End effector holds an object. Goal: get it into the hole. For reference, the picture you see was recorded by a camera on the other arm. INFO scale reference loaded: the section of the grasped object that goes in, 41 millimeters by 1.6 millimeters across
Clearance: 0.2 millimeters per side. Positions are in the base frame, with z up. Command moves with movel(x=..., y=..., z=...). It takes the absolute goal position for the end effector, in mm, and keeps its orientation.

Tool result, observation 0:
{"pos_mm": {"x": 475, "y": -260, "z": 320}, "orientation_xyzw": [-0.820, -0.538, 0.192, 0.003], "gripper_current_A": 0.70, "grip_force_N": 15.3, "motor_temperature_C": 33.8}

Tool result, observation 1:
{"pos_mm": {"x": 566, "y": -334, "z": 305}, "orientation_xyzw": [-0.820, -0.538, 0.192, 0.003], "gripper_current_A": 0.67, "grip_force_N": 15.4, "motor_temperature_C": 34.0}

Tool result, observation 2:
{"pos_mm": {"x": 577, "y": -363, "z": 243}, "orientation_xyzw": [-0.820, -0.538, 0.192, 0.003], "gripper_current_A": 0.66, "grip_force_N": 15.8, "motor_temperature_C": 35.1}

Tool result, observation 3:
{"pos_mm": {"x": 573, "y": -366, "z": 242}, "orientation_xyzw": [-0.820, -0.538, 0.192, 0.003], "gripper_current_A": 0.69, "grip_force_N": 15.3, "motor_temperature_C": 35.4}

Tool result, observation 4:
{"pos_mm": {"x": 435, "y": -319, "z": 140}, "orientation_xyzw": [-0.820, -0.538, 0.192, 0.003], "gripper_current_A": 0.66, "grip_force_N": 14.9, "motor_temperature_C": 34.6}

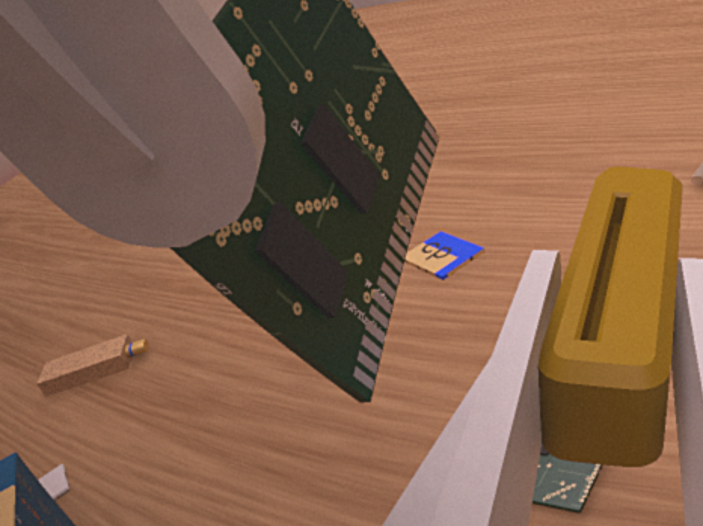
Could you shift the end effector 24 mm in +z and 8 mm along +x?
movel(x=443, y=-319, z=164)

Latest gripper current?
0.66 A

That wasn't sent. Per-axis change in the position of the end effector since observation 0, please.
{"x": -40, "y": -59, "z": -180}
